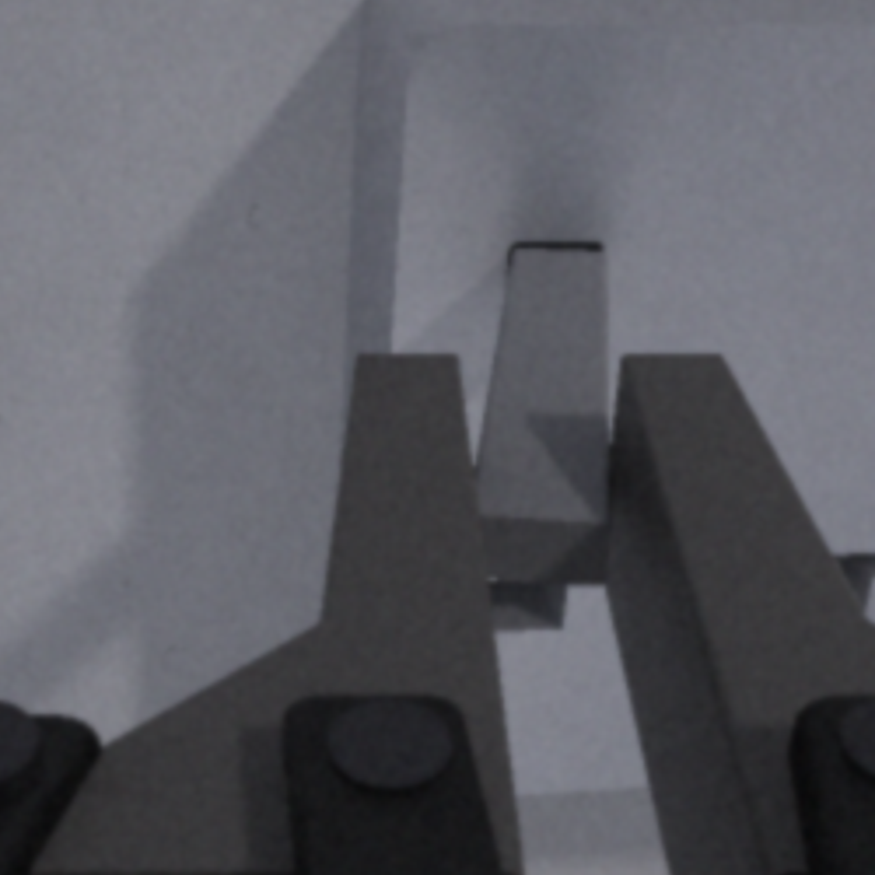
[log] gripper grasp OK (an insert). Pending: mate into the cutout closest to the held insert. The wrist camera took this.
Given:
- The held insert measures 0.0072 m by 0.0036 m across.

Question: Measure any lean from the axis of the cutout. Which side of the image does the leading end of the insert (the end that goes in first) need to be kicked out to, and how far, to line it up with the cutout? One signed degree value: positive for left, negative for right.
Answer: 17°

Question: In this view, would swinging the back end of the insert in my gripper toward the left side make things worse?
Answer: Yes

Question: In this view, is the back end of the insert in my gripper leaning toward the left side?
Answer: Yes

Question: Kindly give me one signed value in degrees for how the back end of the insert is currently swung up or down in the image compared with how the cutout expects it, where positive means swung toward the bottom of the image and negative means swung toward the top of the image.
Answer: -3°
